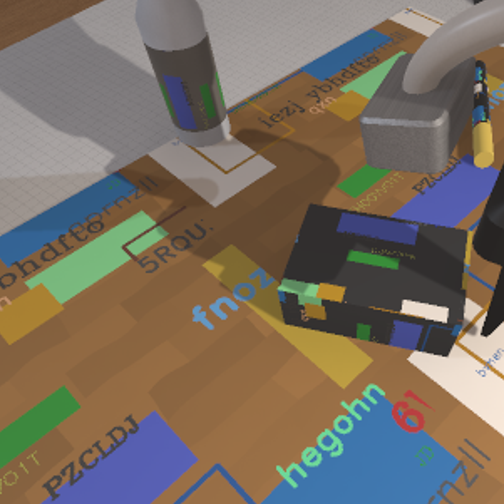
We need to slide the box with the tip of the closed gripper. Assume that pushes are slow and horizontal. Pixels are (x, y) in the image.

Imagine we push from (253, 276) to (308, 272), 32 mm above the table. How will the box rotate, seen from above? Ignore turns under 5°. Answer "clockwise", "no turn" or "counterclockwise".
no turn
